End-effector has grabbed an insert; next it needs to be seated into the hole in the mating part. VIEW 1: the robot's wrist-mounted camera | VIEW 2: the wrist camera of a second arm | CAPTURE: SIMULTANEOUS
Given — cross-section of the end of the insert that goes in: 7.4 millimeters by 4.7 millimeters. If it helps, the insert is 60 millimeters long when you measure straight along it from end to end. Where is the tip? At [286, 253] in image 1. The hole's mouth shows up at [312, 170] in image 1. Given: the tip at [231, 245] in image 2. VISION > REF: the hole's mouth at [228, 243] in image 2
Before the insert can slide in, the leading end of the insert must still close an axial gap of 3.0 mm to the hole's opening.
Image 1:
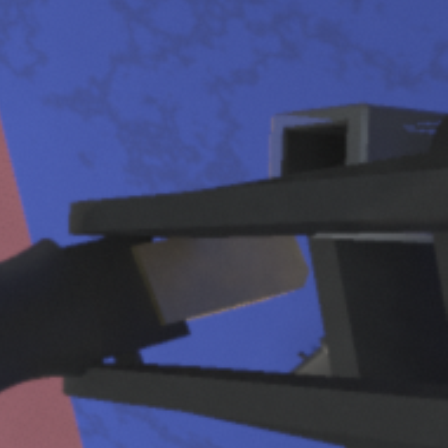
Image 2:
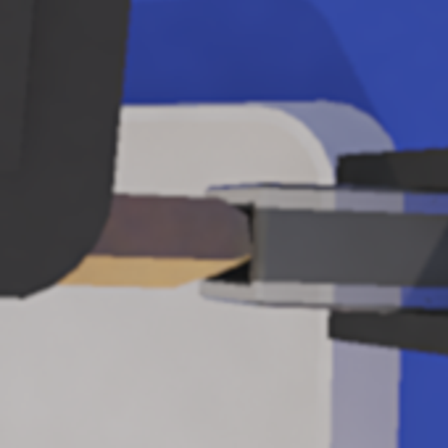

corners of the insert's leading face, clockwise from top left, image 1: [264, 236], [291, 226], [310, 271], [282, 280]
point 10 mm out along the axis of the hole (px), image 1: [241, 164]
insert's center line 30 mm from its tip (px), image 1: [55, 311]
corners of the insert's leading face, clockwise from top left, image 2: [211, 235], [247, 216], [252, 255], [216, 273]
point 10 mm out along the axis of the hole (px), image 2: [103, 239]
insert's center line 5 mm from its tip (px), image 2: [170, 243]
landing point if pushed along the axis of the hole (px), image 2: [272, 246]
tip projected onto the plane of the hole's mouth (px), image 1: [307, 254]
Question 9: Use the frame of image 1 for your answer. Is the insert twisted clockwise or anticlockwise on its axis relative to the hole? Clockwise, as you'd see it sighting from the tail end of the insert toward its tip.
anticlockwise
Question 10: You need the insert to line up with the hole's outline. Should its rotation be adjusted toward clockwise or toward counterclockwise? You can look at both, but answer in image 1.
It should be adjusted toward clockwise.
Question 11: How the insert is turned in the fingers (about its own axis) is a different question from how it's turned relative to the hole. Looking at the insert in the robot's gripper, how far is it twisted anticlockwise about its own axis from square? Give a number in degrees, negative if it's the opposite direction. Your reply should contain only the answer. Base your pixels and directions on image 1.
18
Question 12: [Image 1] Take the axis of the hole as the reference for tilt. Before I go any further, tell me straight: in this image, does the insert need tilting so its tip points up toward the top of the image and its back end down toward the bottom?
No
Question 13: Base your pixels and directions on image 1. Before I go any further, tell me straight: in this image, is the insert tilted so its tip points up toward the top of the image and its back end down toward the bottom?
Yes
